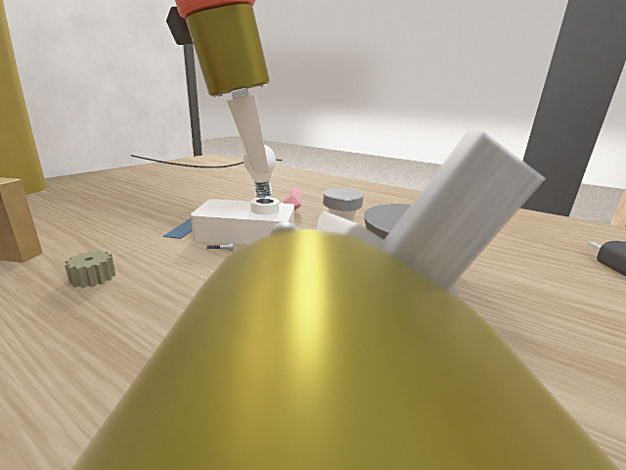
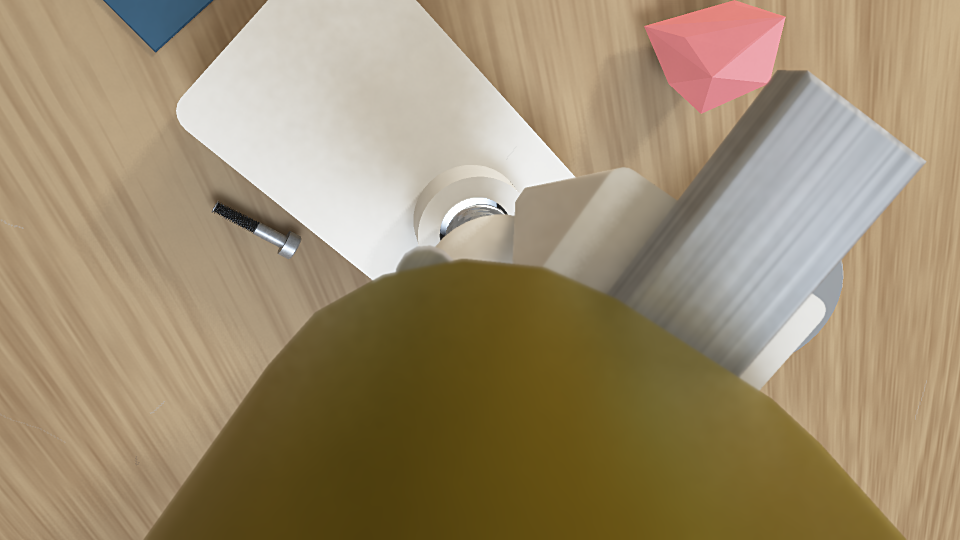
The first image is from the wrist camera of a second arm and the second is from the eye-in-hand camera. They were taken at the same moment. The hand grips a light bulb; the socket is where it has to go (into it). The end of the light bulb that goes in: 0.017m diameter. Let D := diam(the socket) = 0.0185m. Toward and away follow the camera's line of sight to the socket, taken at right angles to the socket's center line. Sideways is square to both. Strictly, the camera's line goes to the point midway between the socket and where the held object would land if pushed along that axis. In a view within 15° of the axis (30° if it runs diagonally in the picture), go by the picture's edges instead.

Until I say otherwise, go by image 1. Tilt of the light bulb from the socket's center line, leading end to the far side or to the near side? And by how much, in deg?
0 deg
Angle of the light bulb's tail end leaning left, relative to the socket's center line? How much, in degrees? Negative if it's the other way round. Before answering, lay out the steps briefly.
Leading end at [264, 195]
20 mm back along its center line: [261, 176]
If it were straight, that would be at [263, 176]
The difference has a component of 2.2 px left
At about 1.0 px/mm, that's 2.2 / 1.0 = 2.2 mm
Its tail end leans asin(2.2 / 20) = 6° that way, so its leading end points right
Answer: +6
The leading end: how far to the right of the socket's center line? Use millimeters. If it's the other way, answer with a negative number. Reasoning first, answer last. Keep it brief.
Leading end at [264, 195], socket at [264, 201]
Gap along the axis ≈ 5.2 mm
Pushed straight in, it lands at [264, 200]
Its miss has a component of 0.9 px left
Scale that way ≈ 0.97 px/mm
Offset = 0.9 / 0.97 = 0.9 mm
Answer: -0.9
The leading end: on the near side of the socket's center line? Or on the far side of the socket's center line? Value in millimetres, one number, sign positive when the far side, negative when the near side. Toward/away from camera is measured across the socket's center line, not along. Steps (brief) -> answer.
Image 1: leading end at [264, 195], socket at [264, 201]
Image 2: leading end at [479, 236], socket at [476, 232]
Let g be the gap along the axis, d the offset away from image 1's camera, and s the offset to the right in image 1
s ≈ -1.0 mm
In image 1 it looks 5.2 mm out along the axis: 0.96 g + 0.29 d = 5.2
In image 2 it looks 0.3 mm across the axis (right is positive): 0.87 d + 0.48 s = 0.3
Solving: g = 5.1 mm, d = 0.9 mm
Answer: +0.9
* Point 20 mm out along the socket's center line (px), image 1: [264, 182]
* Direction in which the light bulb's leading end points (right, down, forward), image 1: [0.06, 0.91, 0.40]
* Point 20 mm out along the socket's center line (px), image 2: [493, 266]
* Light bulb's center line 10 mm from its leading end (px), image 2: [484, 250]
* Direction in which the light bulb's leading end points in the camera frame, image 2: [-0.11, -0.37, 0.92]
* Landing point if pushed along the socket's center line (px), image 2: [475, 228]
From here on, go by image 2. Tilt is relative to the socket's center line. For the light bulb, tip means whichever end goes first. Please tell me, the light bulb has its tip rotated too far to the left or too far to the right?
Too far to the right.
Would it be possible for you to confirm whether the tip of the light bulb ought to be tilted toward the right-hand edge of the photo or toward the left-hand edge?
It ought to be tilted toward the left-hand edge.
